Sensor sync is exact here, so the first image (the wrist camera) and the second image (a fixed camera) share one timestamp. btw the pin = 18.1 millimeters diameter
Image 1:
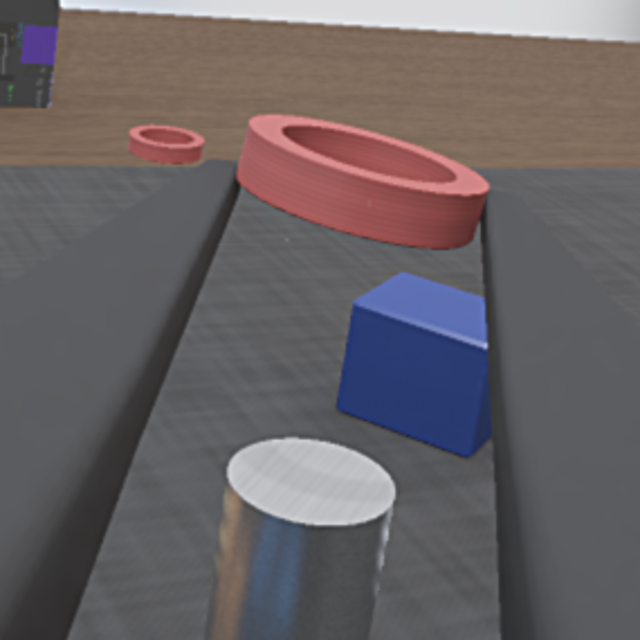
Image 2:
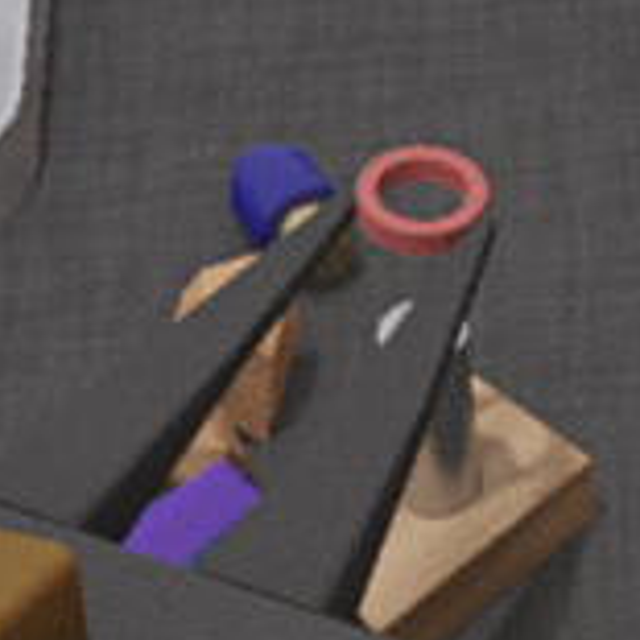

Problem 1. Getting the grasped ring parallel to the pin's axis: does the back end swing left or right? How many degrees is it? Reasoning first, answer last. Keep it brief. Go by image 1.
Lower end at x=354, y=206
10 mm back along its center line: x=380, y=115
If it were straight, that would be at x=369, y=114
The difference has a component of 10.2 px right
At about 9.73 px/mm, that's 10.2 / 9.73 = 1.0 mm
Its back end leans asin(1.0 / 10) = 6° that way, so its lower end points left
=> left, 6°
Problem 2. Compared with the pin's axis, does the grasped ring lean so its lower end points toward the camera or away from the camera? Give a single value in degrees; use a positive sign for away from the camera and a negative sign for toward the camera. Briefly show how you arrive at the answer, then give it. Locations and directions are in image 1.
If it were straight, the grasped ring would be seen about 72° from end-on
It's seen about 77° from end-on
Its back end leans 77 - 72 = 5° away from the camera, so its lower end points toward the camera
=> -5
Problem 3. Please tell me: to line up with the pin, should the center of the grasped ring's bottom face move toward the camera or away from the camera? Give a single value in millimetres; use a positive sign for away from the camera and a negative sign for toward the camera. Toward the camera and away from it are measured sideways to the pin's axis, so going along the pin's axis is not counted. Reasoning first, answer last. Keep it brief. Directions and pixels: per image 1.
Image 1: lower end at x=354, y=206, pin at x=311, y=479
Image 2: lower end at x=420, y=212, pin at x=422, y=331
Let g be the gap along the axis, d the offset away from image 1's camera, and s the offset to the right in image 1
s ≈ -0.2 mm
In image 1 it looks 27.9 mm out along the axis: 0.88 g + 0.48 d = 27.9
In image 2 it looks 2.2 mm across the axis (right is positive): 0.57 d + 0.82 s = 2.2
Solving: g = 29.4 mm, d = 4.1 mm
=> -4.1
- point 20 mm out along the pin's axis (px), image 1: x=340, y=306
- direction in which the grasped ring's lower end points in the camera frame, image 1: [-0.26, 0.95, 0.17]
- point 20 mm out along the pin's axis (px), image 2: x=414, y=260
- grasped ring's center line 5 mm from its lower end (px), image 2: x=422, y=193
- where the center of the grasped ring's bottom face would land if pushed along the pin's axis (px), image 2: x=432, y=317
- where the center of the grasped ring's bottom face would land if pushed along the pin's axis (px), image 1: x=313, y=460
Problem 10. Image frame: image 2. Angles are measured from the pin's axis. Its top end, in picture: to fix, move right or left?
left
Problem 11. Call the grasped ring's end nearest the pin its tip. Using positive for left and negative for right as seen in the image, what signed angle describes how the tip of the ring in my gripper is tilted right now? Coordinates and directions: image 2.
8°
